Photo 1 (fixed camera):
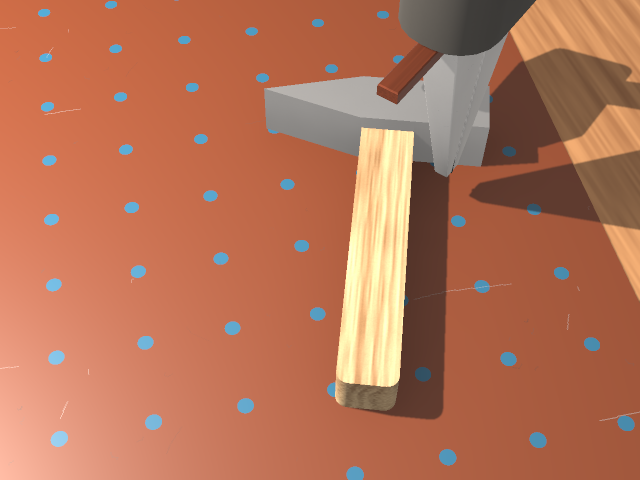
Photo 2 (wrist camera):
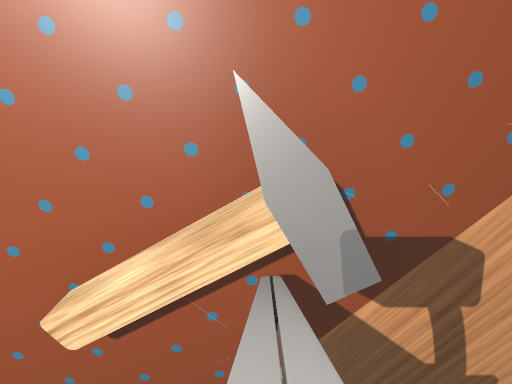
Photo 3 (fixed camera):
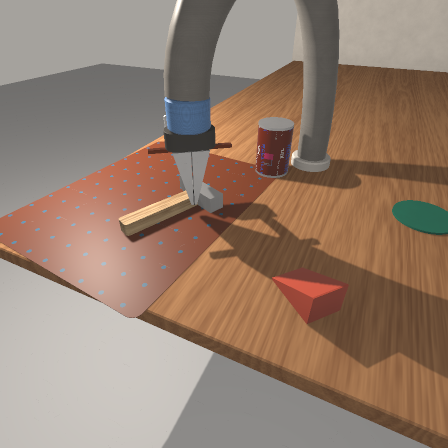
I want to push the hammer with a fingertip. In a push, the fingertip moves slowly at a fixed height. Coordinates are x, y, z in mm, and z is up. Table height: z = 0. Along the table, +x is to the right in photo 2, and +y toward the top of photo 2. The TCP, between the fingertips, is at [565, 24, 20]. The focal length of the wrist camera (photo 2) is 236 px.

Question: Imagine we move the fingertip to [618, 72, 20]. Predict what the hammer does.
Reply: It slides, and turns counterclockwise by about 50° (seen from above).

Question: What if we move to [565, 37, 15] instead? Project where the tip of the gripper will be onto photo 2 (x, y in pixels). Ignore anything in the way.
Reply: [270, 255]

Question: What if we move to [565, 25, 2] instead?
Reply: [268, 259]
